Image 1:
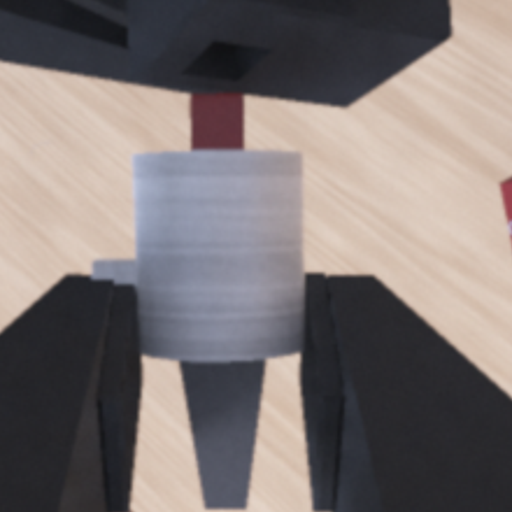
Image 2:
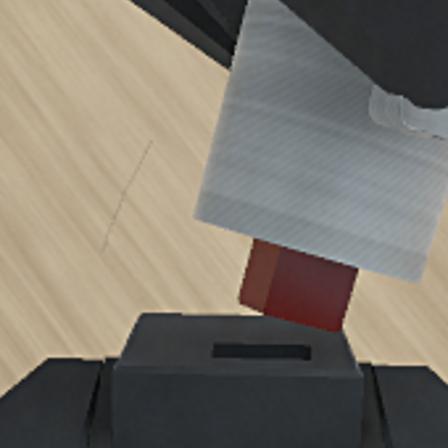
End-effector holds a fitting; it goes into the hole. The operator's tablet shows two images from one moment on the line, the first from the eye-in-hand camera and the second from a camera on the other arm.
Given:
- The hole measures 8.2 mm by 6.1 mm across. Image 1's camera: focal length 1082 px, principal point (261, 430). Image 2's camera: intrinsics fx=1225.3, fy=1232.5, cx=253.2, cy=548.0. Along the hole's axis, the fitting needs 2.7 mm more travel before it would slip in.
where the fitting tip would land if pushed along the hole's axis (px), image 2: (286, 352)
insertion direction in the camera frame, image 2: [-0.02, 0.94, 0.35]
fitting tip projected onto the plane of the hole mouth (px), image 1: (215, 69)
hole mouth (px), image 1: (225, 62)
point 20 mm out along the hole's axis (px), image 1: (235, 269)
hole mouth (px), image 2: (262, 351)

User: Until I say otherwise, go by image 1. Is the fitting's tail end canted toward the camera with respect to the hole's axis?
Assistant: no

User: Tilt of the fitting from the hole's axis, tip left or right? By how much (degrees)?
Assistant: 1° right

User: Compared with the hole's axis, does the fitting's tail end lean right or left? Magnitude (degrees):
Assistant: 1° left

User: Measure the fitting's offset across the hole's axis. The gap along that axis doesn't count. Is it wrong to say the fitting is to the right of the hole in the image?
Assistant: Yes

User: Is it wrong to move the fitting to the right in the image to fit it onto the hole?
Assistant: No
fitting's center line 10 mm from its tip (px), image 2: (323, 193)
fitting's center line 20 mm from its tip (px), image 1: (221, 304)

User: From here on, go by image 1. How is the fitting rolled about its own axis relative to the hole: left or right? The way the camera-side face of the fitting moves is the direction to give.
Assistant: left

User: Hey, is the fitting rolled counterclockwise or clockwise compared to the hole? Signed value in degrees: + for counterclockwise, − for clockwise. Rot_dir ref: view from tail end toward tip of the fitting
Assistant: 24
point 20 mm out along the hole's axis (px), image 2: (269, 87)

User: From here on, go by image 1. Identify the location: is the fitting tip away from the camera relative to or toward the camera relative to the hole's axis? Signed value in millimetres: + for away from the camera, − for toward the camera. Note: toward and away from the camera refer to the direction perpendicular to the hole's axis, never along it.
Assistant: 2

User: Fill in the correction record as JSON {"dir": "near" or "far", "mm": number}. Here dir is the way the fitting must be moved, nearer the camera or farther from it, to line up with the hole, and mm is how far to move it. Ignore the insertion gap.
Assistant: {"dir": "near", "mm": 2}
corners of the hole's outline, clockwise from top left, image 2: (213, 343), (311, 345), (315, 360), (211, 357)
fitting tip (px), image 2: (287, 318)
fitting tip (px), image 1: (216, 97)
